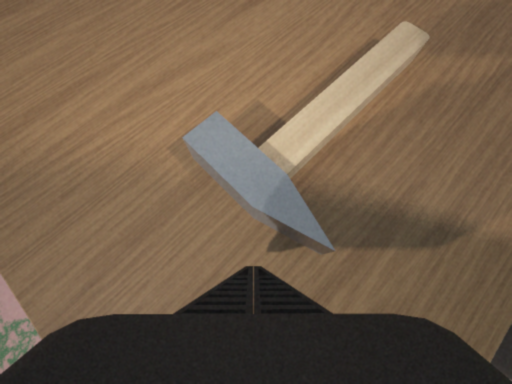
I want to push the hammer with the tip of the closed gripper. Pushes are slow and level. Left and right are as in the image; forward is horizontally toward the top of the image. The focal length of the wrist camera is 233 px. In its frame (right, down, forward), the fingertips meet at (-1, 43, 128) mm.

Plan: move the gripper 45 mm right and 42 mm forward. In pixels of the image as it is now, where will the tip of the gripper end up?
(327, 196)

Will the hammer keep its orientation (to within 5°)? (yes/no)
no

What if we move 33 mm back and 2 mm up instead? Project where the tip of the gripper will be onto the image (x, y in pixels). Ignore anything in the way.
(253, 338)
